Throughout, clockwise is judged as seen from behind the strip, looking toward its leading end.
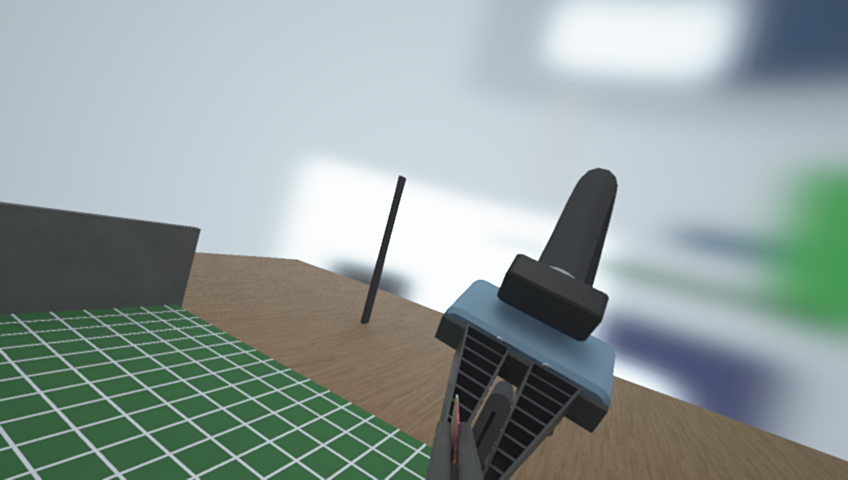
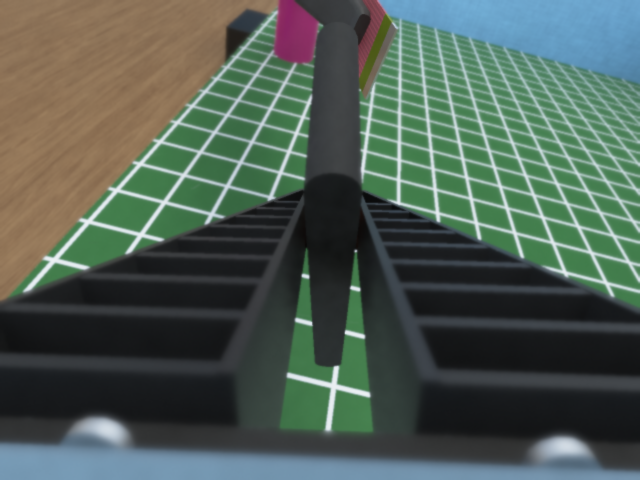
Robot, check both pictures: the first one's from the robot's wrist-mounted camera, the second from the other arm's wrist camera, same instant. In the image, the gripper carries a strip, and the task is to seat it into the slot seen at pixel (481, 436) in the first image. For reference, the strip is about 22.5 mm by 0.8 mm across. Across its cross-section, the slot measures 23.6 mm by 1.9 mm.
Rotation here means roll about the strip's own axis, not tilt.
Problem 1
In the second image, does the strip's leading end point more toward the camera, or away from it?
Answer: Toward

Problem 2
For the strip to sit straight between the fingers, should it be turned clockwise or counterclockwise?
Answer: Counterclockwise
